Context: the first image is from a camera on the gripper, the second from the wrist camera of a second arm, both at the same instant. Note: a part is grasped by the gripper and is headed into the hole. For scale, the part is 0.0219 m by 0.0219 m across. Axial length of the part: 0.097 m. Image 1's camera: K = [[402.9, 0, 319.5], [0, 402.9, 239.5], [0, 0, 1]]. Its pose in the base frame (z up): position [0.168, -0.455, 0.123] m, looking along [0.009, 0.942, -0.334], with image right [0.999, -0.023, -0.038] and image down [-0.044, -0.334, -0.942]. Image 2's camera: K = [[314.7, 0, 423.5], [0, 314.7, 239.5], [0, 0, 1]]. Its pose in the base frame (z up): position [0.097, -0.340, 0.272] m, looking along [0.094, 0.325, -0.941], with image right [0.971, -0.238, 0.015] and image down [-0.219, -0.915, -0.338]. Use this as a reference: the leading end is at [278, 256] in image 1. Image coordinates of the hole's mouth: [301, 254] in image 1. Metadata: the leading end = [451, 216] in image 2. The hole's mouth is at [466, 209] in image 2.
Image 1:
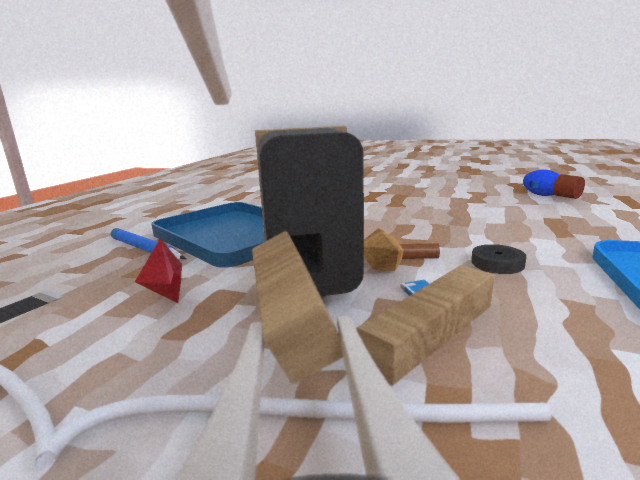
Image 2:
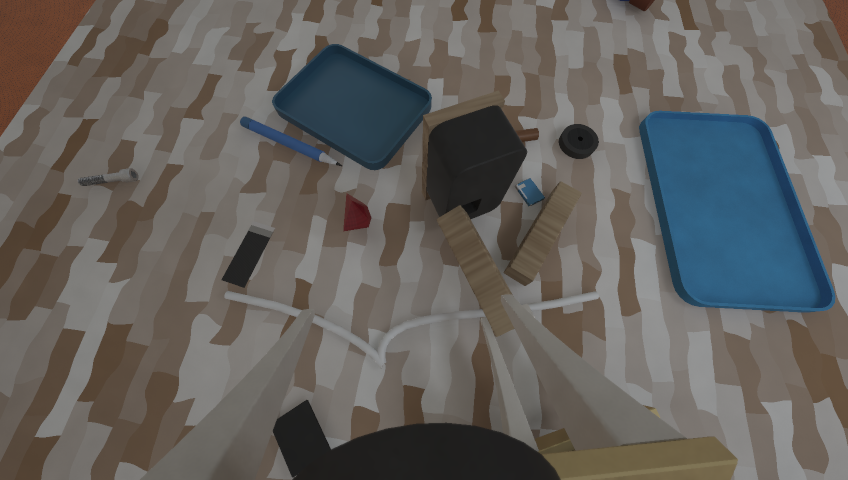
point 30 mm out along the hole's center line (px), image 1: [310, 276]
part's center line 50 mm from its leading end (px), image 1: [289, 290]
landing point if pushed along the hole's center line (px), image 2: [451, 215]
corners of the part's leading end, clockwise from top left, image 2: [435, 219], [460, 204], [467, 212], [444, 226]
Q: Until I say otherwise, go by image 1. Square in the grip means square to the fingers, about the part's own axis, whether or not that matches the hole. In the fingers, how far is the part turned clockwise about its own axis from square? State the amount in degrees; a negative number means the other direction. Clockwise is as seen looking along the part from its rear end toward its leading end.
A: -24
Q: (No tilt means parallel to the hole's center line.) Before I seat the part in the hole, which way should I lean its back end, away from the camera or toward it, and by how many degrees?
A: Away from the camera, by 3 degrees.
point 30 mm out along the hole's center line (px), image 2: [482, 241]
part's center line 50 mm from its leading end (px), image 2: [481, 270]
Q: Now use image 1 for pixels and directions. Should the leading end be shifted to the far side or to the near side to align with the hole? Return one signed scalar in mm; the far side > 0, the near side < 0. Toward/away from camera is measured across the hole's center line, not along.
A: 3.7
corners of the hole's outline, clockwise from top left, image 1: [279, 236], [321, 232], [323, 271], [282, 276]
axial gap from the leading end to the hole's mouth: 1.0 mm
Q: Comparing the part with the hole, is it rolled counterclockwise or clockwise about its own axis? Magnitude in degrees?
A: counterclockwise, 23°
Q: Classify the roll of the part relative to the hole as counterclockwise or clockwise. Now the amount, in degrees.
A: counterclockwise, 23°
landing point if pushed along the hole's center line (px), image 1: [277, 255]
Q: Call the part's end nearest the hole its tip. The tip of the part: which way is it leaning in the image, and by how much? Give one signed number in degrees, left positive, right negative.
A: 2°
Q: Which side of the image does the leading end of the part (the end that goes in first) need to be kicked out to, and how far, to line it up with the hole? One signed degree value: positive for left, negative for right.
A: -2°
